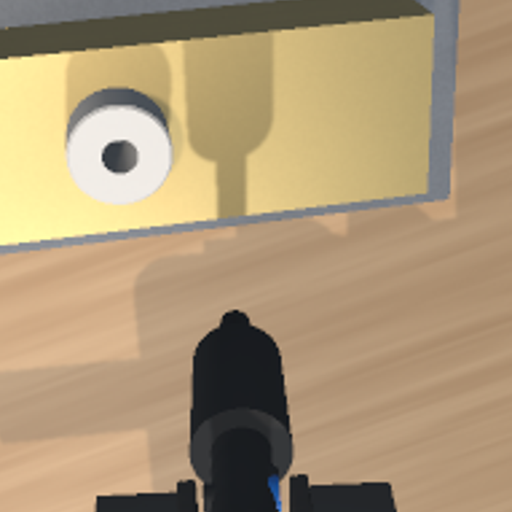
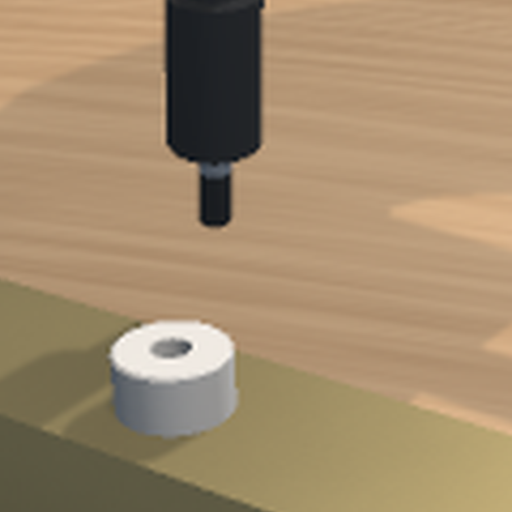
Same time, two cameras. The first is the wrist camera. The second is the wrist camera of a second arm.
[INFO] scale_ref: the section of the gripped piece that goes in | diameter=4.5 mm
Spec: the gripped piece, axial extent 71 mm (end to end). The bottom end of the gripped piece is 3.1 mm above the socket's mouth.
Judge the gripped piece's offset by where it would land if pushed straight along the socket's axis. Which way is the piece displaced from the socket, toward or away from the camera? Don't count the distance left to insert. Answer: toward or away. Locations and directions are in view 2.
away

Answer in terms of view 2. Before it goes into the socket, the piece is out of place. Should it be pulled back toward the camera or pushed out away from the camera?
Pulled back

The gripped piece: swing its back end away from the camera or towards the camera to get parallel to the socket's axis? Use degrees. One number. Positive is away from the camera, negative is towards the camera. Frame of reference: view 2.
9

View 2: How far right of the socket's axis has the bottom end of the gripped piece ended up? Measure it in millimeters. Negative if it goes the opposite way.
6.5

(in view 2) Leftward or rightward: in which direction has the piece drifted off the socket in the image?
Rightward
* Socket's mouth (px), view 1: (120, 156)
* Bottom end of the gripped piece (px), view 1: (235, 322)
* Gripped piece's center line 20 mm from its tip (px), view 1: (238, 393)
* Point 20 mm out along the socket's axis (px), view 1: (127, 220)
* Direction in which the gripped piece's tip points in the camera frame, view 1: [-0.02, -0.39, 0.92]
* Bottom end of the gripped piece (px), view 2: (215, 219)
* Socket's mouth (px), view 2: (171, 348)
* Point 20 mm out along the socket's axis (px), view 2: (160, 192)
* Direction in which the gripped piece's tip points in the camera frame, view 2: [-0.05, 0.76, 0.65]
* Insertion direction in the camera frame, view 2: [0.00, 0.85, 0.53]
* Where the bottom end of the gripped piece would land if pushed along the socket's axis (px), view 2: (216, 240)
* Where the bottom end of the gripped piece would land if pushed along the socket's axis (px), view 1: (232, 312)

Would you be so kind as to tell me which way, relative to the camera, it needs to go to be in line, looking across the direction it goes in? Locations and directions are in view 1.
Toward the camera

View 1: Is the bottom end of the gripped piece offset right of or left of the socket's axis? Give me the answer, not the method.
Right

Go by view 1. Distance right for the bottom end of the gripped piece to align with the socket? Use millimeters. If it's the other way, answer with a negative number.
-11.1
